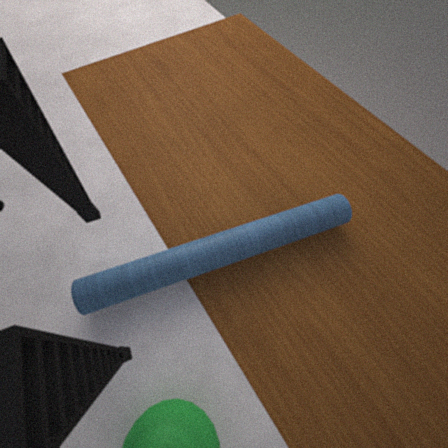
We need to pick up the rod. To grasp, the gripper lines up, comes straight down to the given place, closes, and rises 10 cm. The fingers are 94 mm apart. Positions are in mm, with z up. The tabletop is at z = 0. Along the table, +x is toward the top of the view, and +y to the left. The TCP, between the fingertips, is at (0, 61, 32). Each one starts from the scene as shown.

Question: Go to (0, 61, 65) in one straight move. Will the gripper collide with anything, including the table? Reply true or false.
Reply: false

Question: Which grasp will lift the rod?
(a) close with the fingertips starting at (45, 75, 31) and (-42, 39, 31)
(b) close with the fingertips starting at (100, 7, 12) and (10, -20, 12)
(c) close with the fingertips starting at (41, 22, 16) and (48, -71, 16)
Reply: (b)

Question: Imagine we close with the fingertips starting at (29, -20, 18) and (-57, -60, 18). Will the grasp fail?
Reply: Yes

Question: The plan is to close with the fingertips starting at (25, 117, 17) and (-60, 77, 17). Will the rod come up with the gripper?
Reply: No

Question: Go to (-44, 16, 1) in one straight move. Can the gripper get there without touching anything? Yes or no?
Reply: No

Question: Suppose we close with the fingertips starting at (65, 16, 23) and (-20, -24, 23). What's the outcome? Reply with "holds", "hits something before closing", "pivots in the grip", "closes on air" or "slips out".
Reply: slips out

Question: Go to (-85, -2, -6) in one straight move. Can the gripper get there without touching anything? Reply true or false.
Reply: false

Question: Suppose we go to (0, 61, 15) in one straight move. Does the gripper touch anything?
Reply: No
